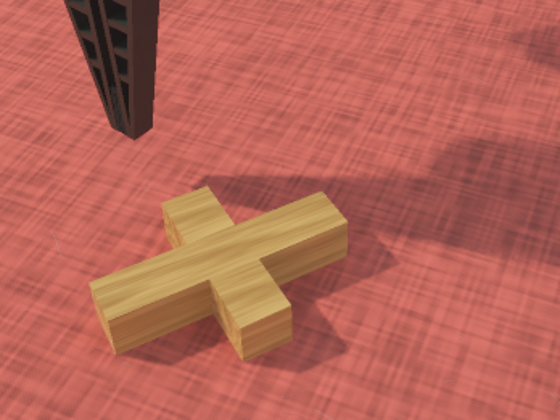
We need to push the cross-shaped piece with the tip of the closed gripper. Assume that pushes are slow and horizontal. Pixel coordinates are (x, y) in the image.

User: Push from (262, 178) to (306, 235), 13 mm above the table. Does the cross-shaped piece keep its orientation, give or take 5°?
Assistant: No.
